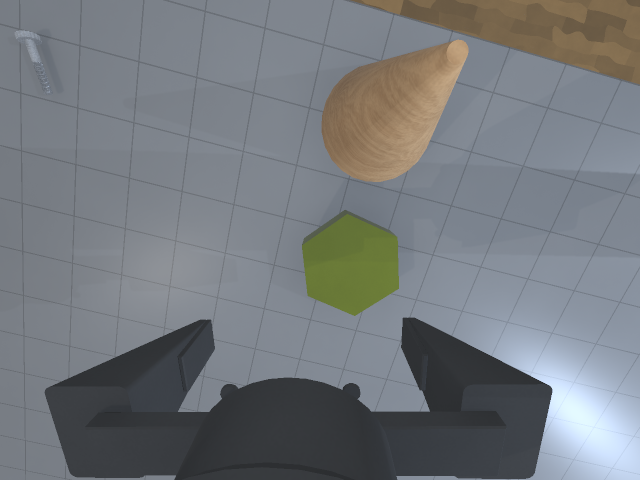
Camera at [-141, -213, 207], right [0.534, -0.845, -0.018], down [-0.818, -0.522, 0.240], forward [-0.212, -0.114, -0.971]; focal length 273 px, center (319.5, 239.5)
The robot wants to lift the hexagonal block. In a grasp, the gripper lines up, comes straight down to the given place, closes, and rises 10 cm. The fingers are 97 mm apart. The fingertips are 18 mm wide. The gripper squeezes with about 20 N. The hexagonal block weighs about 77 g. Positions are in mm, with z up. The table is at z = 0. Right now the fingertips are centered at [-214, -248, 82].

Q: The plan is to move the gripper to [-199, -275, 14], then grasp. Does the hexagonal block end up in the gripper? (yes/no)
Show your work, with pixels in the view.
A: Open fingertips: [288, 285] and [417, 283]
Their height above the table: 14 mm
Way in: clear.
The fingers overlap it by 9 mm from their tips.
Width at the pads: 67 mm
Once gripped, the pads press on it head-on.
Weight: about 77 g
Center of mass: [349, 262], 16 mm horizontally from the middle of where it's gripped
The pads can hold that.
Answer: yes
